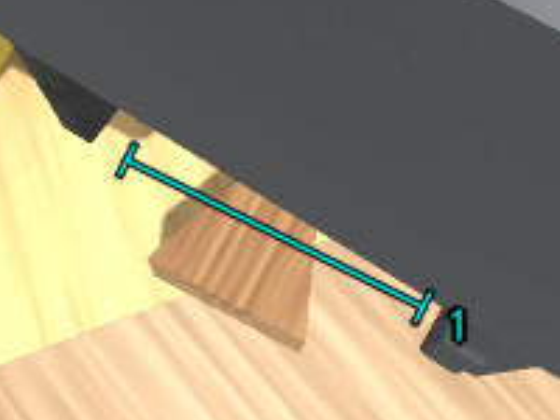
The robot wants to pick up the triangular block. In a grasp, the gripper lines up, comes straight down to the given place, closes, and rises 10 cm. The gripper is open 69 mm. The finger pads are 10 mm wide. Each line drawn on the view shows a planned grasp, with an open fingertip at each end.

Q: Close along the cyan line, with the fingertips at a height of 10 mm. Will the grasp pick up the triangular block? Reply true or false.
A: true
